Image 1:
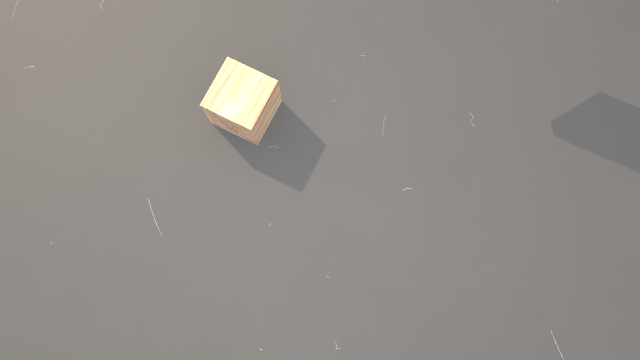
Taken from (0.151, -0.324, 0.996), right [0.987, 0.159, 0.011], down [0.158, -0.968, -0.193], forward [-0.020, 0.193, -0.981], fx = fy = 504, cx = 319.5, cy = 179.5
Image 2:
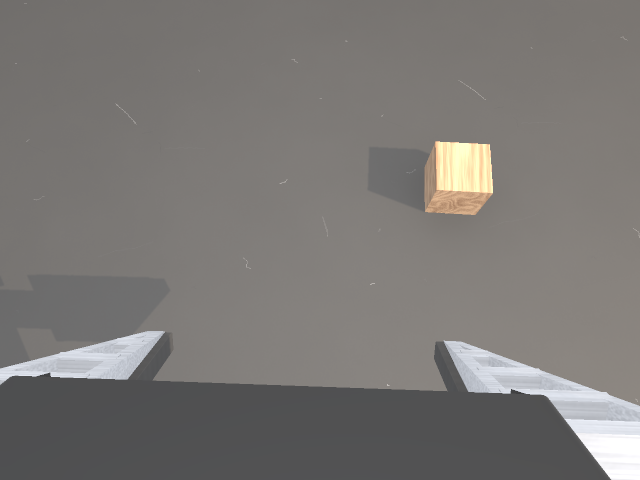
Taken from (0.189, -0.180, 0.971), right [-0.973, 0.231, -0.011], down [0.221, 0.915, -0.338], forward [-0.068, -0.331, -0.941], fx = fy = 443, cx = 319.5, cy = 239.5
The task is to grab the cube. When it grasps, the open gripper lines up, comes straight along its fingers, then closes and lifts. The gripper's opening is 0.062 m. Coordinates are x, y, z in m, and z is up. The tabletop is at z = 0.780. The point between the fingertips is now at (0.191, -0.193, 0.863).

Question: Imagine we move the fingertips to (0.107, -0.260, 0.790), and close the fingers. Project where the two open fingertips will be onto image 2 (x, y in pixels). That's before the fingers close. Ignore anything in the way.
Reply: (389, 171) and (525, 175)

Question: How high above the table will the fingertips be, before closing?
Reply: 0.010 m

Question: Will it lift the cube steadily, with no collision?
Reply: Yes

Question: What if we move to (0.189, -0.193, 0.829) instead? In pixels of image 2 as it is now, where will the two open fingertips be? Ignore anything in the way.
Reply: (215, 352) and (415, 359)

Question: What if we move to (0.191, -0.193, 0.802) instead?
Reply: (227, 361) and (395, 367)

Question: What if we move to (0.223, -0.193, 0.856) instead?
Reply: (56, 374) and (305, 382)

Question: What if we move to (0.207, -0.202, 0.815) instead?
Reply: (168, 340) and (347, 347)

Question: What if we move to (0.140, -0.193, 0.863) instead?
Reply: (378, 292) and (632, 300)

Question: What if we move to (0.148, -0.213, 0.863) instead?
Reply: (328, 223) and (568, 230)

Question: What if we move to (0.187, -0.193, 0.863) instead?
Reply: (191, 336) and (451, 345)
